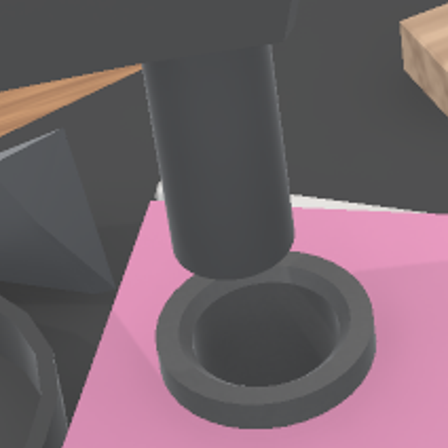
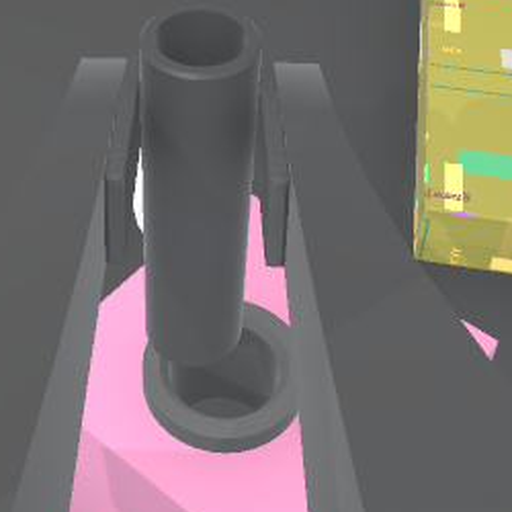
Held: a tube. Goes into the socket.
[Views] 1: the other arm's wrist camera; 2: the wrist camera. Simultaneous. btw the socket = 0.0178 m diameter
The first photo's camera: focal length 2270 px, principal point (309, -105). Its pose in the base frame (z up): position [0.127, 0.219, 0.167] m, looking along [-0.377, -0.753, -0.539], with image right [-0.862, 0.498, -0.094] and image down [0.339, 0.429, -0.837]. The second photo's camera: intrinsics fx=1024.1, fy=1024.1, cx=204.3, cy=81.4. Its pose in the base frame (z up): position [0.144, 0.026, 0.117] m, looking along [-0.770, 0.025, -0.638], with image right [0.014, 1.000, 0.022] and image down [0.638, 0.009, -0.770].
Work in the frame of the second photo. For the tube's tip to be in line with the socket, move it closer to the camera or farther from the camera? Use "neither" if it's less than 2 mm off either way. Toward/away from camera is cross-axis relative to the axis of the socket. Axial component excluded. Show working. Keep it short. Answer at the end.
The second photo: tip at (193, 325), socket at (224, 364)
The first photo: tip at (233, 237), socket at (264, 324)
Let g be the gap along the axis, d the offset away from the second photo's camera, and s the offset to the right in the second photo
s ≈ -5.1 mm
In the second photo it looks 5.3 mm out along the axis: 0.57 g + 0.82 d + 0.02 s = 5.3
In the first photo it looks -2.2 mm across the axis (right is positive): 0.94 d + 0.35 s = -2.2
Solving: g = 10.1 mm, d = -0.4 mm
Final answer: neither
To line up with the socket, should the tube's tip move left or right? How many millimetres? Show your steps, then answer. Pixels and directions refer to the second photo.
Tip at (193, 325), socket at (224, 364)
Gap along the axis ≈ 10.1 mm
Pushed straight in, it lands at (192, 364)
Its miss has a component of 31.9 px left
Scale that way ≈ 6.28 px/mm
Offset = 31.9 / 6.28 = 5.1 mm
Final answer: Right, 5.1 mm
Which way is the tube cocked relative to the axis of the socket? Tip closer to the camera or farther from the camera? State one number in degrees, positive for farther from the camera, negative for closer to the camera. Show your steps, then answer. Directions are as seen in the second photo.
Tip at (193, 325)
50 mm back along its center line: (199, 72)
If it were straight, that would be at (199, 72)
The difference has a component of 0.0 px farther from the camera
At about 5.18 px/mm, that's 0.0 / 5.18 = 0.0 mm
Its rear end leans asin(0.0 / 50) = 0° that way
Final answer: 0
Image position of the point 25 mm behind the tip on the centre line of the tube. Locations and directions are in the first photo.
(208, 70)
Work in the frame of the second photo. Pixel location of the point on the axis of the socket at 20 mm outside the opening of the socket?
(229, 283)
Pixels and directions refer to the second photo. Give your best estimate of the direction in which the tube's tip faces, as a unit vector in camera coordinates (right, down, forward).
[-0.02, 0.77, 0.64]
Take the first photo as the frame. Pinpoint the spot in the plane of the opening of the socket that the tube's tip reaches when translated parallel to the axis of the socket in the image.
(242, 300)
